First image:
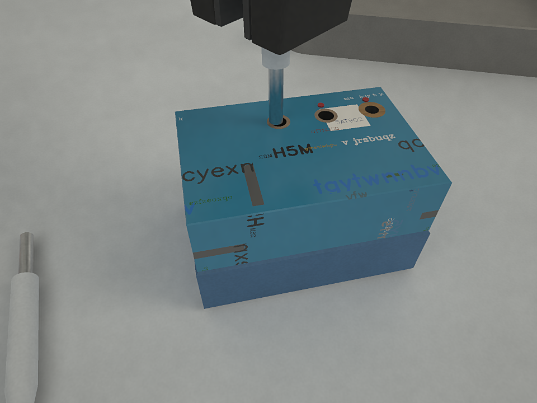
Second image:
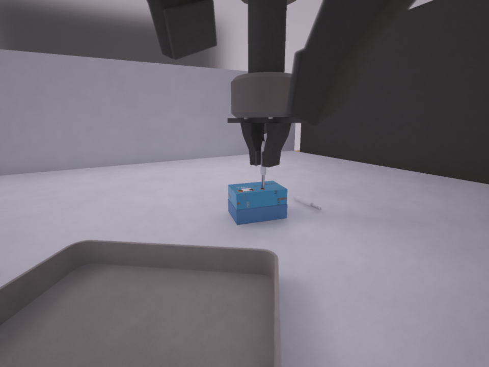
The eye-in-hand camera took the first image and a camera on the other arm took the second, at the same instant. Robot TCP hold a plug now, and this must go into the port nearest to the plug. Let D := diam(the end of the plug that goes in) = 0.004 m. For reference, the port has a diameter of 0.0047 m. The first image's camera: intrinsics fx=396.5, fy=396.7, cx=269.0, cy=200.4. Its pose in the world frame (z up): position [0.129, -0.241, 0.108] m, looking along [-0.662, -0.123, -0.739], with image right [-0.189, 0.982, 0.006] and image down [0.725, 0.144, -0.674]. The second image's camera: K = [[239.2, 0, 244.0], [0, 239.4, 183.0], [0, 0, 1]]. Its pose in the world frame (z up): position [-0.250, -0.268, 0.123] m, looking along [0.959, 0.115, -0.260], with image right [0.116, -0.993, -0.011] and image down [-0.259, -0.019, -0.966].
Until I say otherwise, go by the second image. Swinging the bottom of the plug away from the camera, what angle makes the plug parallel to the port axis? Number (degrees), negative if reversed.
-1.9

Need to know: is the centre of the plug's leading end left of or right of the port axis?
right

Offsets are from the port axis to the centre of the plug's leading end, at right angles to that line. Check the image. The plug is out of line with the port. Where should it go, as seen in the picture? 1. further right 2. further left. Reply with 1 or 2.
2

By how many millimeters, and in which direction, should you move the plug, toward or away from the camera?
1 mm toward the camera

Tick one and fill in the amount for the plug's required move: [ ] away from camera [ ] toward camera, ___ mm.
Toward camera, 1 mm

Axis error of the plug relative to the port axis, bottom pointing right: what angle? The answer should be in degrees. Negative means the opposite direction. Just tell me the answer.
-1.4

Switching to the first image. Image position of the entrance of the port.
[278, 121]

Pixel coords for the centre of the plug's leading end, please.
[276, 122]

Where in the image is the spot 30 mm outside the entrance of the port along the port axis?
[281, 15]

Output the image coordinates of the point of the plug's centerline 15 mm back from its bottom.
[275, 73]

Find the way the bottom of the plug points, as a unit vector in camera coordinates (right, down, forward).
[0.01, 0.70, 0.71]

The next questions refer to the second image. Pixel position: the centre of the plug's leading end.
[262, 188]

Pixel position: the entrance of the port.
[262, 188]

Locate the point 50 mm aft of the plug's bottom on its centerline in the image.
[264, 148]

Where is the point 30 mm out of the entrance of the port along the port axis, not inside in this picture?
[262, 164]

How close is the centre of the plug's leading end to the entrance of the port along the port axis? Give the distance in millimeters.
0 mm

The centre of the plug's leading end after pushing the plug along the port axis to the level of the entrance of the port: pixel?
[262, 188]

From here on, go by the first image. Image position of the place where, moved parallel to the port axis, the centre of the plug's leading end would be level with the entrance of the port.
[276, 123]

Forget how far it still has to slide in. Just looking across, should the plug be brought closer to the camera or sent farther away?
farther away

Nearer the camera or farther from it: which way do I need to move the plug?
Farther from it.

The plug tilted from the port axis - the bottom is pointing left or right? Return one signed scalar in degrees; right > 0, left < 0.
+1.2
